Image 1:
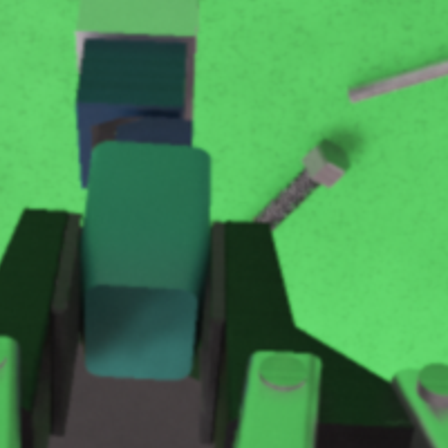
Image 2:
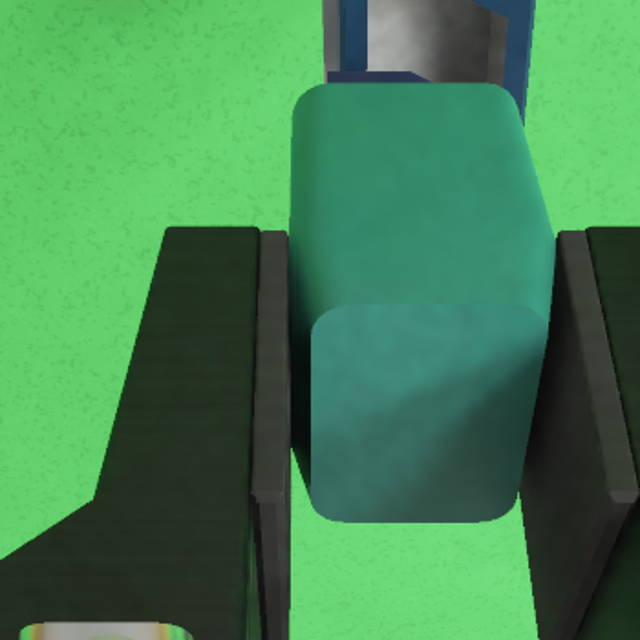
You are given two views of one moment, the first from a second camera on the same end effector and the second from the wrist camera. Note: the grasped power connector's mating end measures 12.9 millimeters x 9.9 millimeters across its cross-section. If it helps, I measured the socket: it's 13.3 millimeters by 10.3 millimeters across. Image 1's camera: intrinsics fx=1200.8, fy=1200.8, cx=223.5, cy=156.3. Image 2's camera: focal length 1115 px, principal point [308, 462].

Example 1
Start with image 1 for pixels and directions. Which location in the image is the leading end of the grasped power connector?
[153, 153]
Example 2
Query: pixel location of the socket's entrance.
[130, 151]
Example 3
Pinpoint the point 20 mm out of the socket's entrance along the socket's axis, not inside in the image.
[118, 268]
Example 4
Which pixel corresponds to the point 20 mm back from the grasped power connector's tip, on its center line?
[145, 265]
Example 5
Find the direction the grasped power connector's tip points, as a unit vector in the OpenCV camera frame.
[0.01, -0.67, 0.74]
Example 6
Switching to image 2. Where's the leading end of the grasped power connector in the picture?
[391, 151]
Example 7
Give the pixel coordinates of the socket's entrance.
[435, 83]
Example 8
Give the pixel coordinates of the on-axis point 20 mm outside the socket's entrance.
[463, 203]
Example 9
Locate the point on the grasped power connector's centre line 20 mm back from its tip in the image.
[408, 310]
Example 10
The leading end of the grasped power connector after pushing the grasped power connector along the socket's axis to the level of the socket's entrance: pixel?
[388, 132]
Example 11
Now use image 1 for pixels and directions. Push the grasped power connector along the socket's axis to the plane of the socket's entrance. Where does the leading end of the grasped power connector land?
[155, 133]
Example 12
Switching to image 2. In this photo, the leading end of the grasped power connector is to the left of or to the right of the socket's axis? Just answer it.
Left
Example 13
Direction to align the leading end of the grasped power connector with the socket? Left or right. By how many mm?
4.1 mm right
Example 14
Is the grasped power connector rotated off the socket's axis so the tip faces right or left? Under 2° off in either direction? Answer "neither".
neither
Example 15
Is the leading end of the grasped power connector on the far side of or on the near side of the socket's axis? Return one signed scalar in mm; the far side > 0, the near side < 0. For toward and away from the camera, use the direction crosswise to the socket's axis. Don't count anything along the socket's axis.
3.0
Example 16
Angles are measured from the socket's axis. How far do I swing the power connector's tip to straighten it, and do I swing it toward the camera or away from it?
5°, away from the camera
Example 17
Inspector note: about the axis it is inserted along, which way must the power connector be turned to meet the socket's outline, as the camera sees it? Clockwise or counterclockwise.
counterclockwise
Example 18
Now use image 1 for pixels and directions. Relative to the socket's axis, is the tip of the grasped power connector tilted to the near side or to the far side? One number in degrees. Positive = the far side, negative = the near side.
5
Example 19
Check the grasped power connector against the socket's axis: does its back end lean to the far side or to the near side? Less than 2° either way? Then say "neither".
Near side
